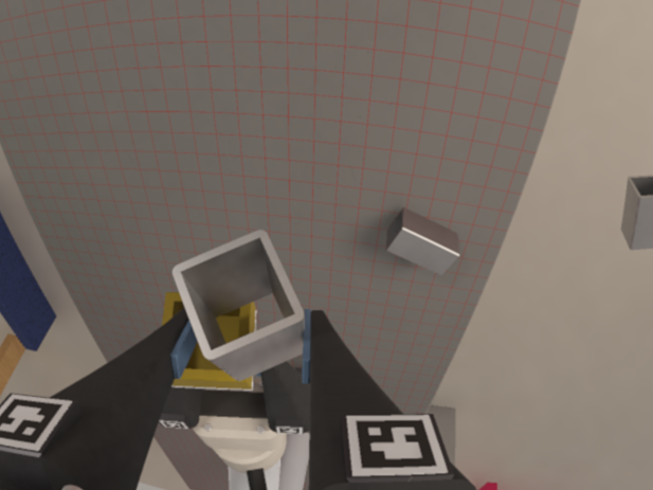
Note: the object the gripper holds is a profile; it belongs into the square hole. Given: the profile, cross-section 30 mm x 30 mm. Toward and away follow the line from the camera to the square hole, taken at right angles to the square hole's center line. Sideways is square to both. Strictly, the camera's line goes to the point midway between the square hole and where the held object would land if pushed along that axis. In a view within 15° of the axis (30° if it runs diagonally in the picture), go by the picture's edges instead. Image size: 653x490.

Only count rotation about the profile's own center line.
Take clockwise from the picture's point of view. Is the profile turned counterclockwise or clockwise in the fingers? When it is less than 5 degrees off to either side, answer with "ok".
Counterclockwise

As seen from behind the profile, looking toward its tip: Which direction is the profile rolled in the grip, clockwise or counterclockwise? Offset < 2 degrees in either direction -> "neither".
Counterclockwise
